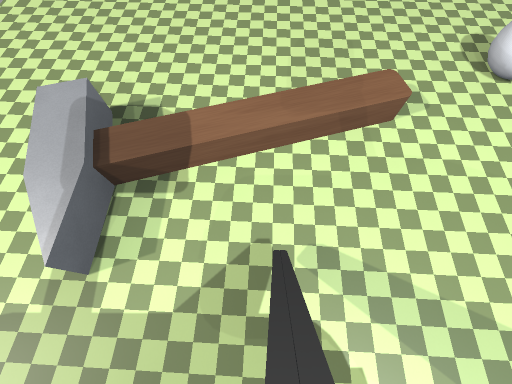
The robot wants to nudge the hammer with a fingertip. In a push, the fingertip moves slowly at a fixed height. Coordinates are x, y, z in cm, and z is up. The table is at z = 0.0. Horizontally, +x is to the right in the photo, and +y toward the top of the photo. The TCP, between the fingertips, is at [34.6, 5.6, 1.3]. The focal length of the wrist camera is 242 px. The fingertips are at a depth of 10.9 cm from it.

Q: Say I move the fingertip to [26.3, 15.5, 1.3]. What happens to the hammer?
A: It slides, and turns counterclockwise by about 50° (seen from above).
